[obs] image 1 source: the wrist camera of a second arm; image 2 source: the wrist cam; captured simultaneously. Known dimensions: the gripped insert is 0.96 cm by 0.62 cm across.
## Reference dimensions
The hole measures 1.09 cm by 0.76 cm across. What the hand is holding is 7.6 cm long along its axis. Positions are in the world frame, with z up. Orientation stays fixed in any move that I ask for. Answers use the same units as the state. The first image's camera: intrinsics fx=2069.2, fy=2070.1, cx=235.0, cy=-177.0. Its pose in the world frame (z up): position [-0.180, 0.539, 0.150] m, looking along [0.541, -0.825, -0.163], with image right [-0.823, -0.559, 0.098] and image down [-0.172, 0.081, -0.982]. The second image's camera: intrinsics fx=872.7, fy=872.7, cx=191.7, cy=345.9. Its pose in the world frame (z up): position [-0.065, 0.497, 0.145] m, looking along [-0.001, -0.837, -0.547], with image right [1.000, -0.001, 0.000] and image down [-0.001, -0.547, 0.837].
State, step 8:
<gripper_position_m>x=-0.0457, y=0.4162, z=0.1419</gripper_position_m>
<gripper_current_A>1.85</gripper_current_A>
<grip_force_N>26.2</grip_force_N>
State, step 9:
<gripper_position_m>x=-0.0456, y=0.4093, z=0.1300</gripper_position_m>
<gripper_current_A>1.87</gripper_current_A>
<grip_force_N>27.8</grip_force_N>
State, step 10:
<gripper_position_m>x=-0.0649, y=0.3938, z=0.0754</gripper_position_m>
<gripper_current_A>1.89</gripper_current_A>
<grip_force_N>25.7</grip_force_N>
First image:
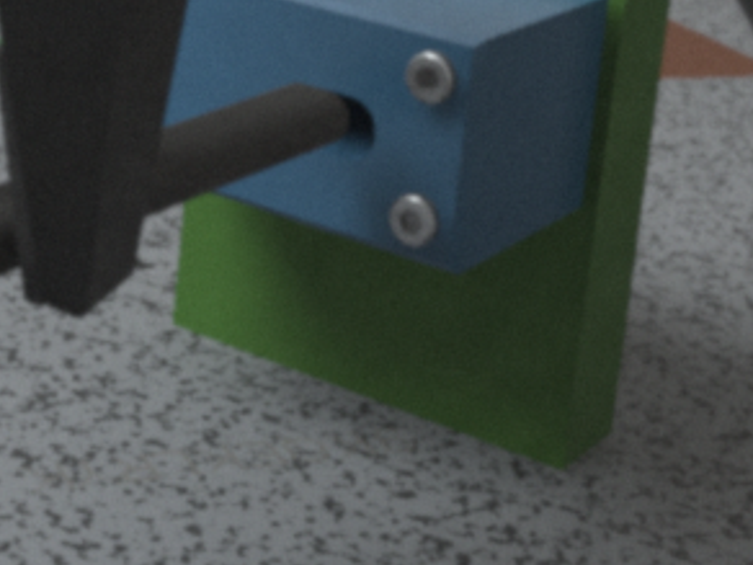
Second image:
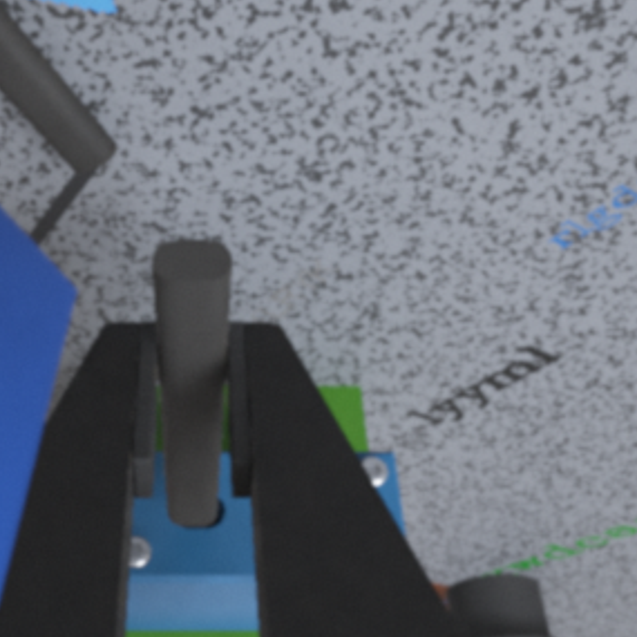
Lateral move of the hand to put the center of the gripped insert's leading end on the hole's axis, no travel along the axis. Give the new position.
x=-0.0637, y=0.3938, z=0.0721
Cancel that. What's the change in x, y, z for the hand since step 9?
x=-0.0193, y=-0.0155, z=-0.0546
